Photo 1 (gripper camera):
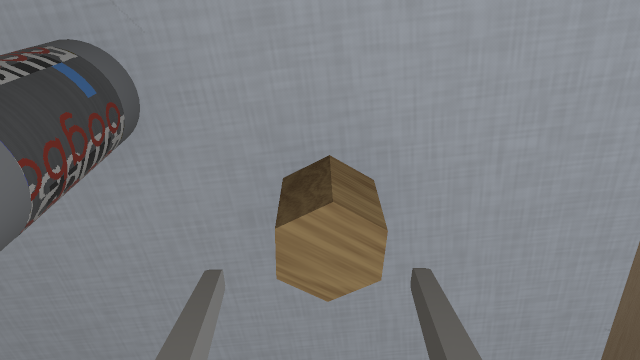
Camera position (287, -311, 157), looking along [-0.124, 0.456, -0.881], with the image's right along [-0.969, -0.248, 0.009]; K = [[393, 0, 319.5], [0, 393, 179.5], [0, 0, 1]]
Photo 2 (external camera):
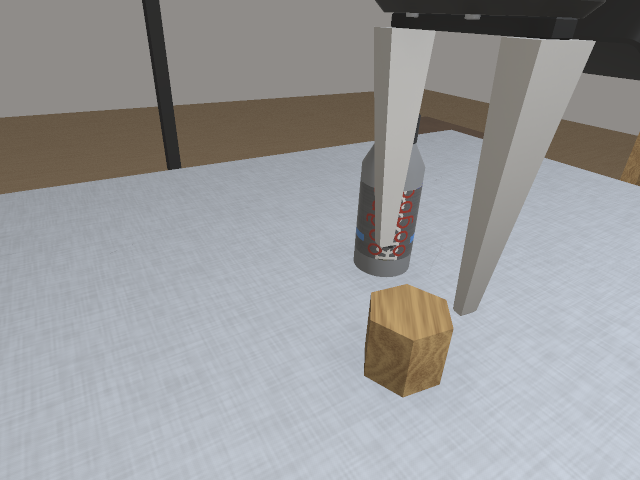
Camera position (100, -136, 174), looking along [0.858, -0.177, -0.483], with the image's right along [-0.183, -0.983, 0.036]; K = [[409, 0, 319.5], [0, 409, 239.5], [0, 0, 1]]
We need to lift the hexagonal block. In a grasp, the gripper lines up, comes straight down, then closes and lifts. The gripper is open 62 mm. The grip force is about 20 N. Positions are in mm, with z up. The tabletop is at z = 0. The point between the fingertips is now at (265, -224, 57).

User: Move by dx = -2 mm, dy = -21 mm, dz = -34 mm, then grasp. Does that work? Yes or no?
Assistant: No

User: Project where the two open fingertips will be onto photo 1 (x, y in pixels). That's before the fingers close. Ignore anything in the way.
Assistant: (255, 176) and (417, 175)

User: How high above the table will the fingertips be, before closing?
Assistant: 24 mm

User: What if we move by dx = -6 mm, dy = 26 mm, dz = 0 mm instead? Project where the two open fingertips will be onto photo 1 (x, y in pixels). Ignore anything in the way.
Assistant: (230, 334) and (401, 332)

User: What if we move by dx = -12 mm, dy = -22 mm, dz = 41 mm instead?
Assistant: (254, 345) and (539, 342)

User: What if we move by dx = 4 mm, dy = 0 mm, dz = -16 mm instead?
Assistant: (223, 245) and (393, 244)

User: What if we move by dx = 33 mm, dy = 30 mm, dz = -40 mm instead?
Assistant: (160, 251) and (299, 250)

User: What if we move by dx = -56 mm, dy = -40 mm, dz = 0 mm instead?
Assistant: (428, 213) and (632, 212)

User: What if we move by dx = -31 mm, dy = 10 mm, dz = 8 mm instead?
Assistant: (307, 332) and (491, 331)
